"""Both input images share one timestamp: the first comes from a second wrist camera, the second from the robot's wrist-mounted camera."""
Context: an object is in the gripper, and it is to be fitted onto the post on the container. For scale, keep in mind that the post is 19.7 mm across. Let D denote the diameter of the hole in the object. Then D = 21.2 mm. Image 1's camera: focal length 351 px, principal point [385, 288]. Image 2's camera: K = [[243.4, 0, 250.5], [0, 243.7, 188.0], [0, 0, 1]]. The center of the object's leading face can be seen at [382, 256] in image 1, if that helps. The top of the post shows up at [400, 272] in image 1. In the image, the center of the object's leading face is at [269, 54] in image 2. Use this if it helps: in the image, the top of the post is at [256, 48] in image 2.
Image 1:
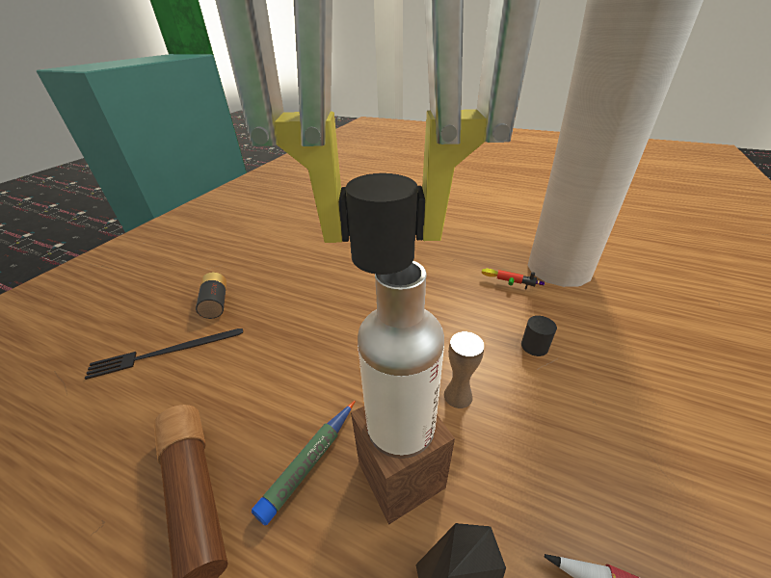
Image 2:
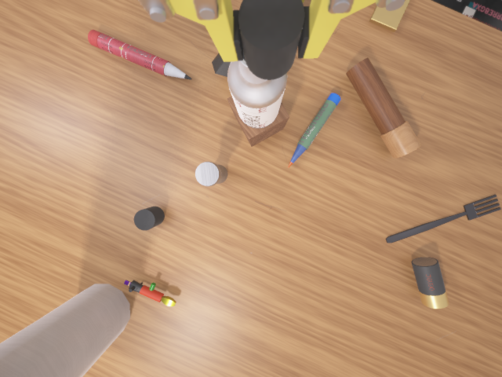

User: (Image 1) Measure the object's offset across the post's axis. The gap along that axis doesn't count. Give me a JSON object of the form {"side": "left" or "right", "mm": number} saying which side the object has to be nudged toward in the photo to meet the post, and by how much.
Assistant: {"side": "right", "mm": 6.6}
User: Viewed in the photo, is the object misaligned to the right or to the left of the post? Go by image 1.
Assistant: Left
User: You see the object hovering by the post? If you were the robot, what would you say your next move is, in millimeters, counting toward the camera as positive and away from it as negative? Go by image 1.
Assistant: +4.9 mm
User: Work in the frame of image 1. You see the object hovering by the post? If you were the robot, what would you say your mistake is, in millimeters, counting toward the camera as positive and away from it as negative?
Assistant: -4.9 mm
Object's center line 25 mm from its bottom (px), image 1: [381, 195]
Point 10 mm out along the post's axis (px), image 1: [400, 250]
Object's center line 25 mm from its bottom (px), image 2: [271, 21]
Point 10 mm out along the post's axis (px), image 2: [255, 37]
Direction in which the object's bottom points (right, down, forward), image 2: [0.06, -0.05, 1.00]
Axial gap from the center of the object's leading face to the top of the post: 4.3 mm
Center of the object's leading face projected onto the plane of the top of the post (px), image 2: [269, 58]
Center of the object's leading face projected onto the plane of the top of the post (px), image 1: [383, 265]
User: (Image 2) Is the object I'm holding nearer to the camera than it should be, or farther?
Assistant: It's nearer than it should be.
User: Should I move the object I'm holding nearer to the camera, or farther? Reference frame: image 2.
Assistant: I should move it farther.
